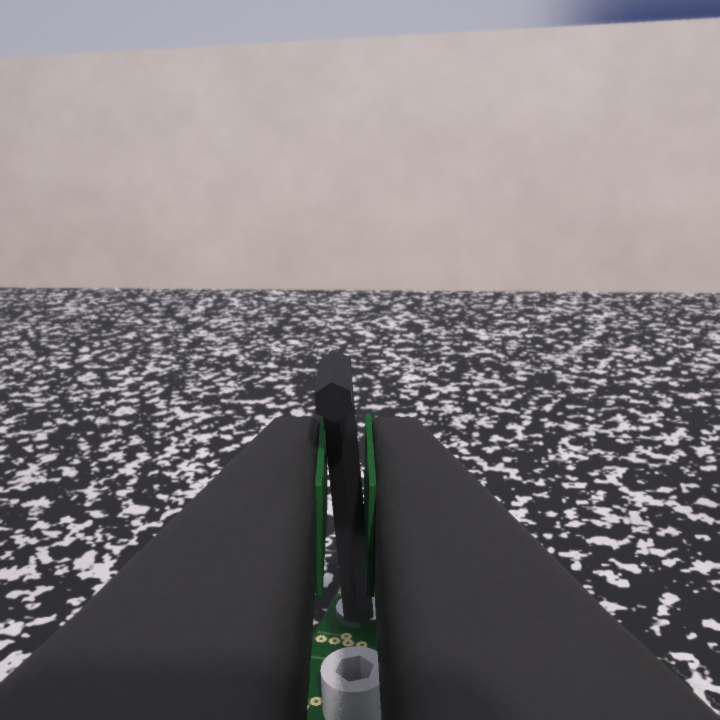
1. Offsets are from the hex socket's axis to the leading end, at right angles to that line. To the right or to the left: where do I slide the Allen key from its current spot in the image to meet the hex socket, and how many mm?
To the left, 0.9 mm
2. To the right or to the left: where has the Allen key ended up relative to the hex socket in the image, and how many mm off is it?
To the right, 0.9 mm
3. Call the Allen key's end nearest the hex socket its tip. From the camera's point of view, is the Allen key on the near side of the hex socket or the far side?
The far side.
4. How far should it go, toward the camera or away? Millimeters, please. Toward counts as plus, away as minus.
+3.4 mm
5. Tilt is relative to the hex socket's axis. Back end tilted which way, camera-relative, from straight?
Away from the camera.
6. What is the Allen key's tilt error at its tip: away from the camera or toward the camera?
The tip is off by 2° toward the camera.
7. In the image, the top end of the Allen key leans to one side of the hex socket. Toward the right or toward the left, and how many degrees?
Toward the left, 3°
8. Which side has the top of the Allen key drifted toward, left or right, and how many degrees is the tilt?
Left, 3°
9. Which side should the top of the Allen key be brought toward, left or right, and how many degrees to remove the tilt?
Right, 3°
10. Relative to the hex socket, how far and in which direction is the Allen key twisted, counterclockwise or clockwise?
It's twisted 16° counterclockwise.
